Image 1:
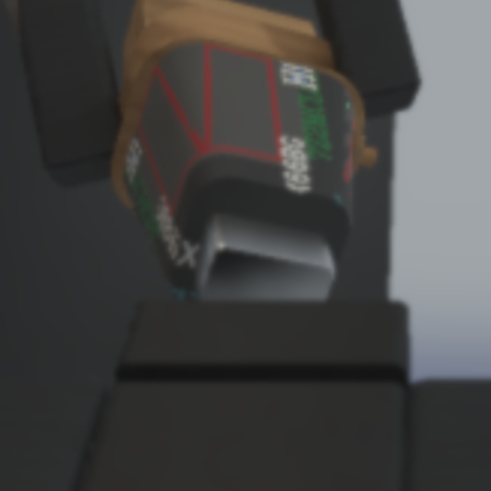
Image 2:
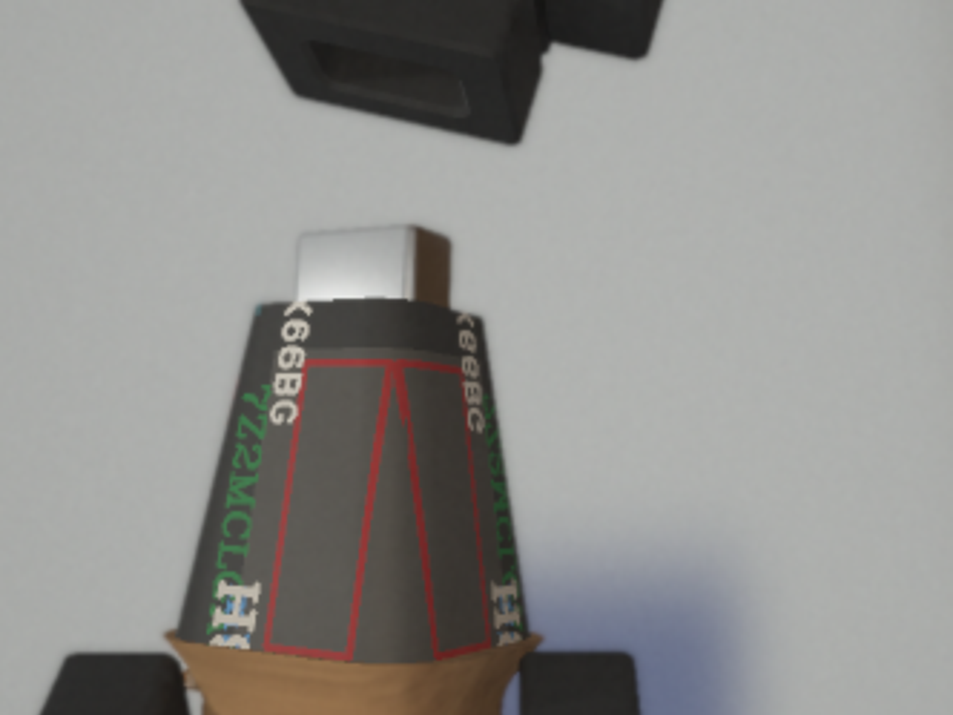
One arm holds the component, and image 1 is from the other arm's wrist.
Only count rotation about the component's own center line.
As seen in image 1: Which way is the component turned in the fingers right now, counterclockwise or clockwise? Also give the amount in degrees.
Clockwise, 27.3°
